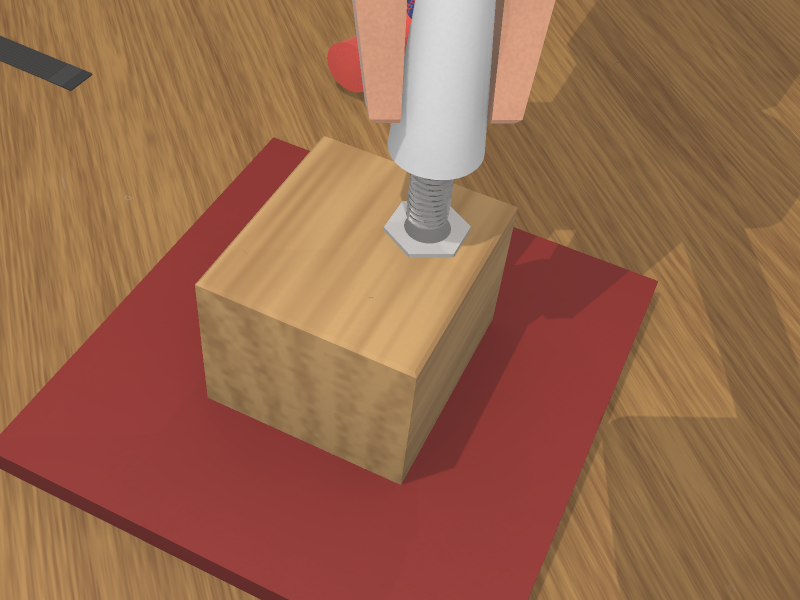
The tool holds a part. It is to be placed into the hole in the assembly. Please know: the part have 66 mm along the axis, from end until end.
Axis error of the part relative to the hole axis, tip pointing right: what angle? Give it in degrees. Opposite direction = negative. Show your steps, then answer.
Tip at (427, 216)
50 mm back along its center line: (452, 28)
If it were straight, that would be at (452, 28)
The difference has a component of 0.0 px left
At about 5.17 px/mm, that's 0.0 / 5.17 = 0.0 mm
Its back end leans asin(0.0 / 50) = 0° that way
Answer: 0
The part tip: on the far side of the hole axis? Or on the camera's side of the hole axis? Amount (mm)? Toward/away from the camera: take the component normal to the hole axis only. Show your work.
Tip at (427, 216), hole at (427, 226)
Gap along the axis ≈ 2.0 mm
Pushed straight in, it lands at (426, 222)
Its miss has a component of 4.2 px away from the camera
Scale that way ≈ 2.97 px/mm
Offset = 4.2 / 2.97 = 1.4 mm
Answer: Far side, 1.4 mm
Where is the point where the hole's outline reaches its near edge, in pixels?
(425, 243)
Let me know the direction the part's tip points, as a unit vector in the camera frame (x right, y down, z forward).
[-0.07, 0.67, 0.74]
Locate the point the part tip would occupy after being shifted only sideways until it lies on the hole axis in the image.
(428, 220)
